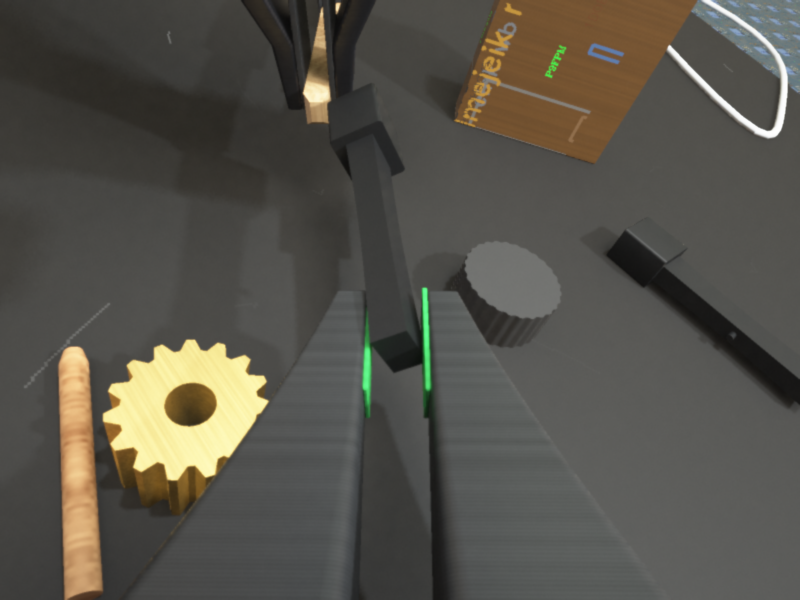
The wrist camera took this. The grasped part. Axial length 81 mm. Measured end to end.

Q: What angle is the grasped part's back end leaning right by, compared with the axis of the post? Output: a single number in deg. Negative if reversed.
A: 8
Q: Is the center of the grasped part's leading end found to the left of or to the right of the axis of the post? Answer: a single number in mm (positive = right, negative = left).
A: 12.9
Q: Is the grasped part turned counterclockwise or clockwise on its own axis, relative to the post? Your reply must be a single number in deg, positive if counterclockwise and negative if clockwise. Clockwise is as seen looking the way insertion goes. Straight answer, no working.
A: 22
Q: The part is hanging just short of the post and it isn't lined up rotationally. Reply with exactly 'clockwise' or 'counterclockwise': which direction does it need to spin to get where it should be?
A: clockwise
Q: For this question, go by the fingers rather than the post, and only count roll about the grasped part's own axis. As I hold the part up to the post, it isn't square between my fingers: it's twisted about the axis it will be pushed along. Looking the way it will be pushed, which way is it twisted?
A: Counterclockwise
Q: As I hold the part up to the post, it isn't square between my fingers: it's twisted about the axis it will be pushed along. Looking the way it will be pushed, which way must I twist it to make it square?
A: Clockwise
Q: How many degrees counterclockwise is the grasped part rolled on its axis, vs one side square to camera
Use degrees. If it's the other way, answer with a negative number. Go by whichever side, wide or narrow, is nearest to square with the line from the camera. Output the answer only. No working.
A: 16
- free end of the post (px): (316, 112)
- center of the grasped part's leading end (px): (362, 117)
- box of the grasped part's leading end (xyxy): [325, 80, 397, 150]
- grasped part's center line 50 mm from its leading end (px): (381, 239)
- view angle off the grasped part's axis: 32°
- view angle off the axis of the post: 32°
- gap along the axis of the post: 1.8 mm
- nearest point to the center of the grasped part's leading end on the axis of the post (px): (316, 115)
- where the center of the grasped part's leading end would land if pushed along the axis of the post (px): (362, 114)
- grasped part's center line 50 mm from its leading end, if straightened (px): (352, 238)
